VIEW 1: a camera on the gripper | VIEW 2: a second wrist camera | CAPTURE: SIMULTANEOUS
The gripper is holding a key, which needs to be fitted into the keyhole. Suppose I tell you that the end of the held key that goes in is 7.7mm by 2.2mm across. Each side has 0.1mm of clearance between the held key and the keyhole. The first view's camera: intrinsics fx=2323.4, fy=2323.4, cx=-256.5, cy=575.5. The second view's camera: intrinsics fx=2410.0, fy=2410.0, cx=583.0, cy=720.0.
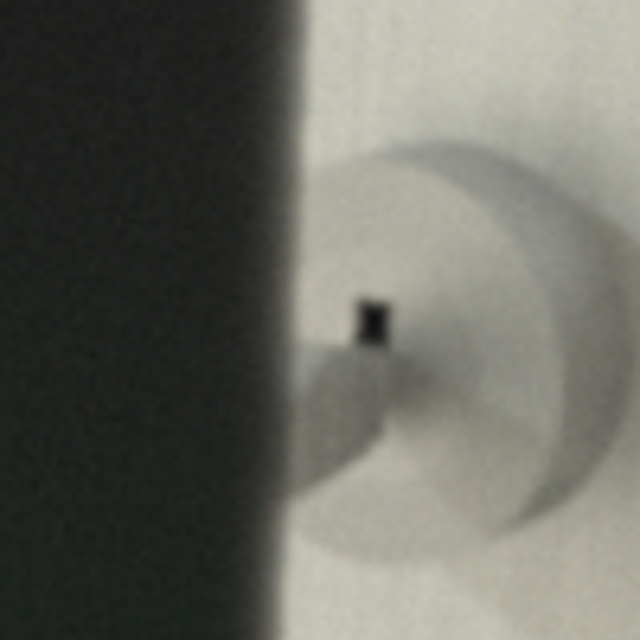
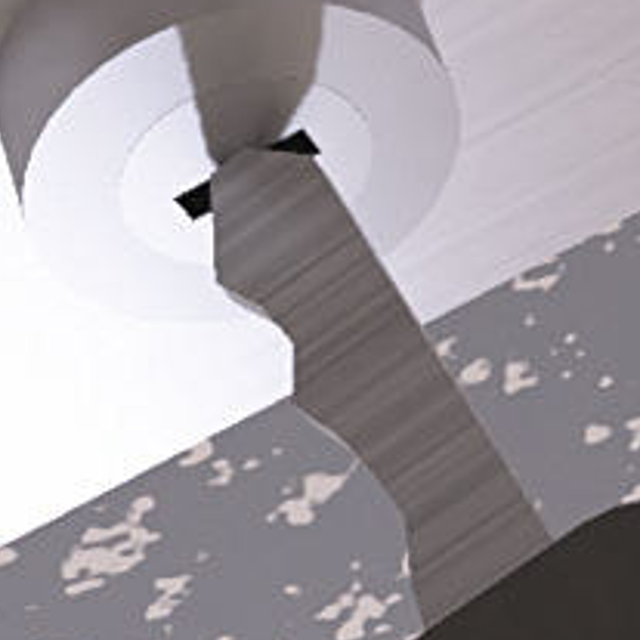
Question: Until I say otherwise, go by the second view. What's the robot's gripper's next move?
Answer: Tilt the key's rear end 9° to the left and 2° further from the camera, pivoting on its tip. Move the key 0.8 mm further from the camera. Then slide it straight in.
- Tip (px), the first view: [381, 367]
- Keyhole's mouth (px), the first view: [370, 367]
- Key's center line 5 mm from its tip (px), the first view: [330, 399]
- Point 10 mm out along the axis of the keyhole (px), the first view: [267, 404]
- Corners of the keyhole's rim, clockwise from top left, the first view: [356, 296], [393, 302], [384, 438], [348, 430]
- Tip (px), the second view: [237, 172]
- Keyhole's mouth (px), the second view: [247, 174]
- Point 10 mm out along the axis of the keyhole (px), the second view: [299, 319]
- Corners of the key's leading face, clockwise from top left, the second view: [210, 173], [246, 148], [264, 170], [229, 195]
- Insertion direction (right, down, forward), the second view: [-0.33, -0.84, 0.44]
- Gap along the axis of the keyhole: 0.3 mm
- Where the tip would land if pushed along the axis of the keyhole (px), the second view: [235, 167]
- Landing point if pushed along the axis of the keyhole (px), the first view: [384, 366]
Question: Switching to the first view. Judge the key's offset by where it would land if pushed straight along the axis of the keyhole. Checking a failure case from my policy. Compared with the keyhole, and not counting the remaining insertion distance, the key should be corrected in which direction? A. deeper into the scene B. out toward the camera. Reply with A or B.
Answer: A
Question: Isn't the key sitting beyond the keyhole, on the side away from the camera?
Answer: No
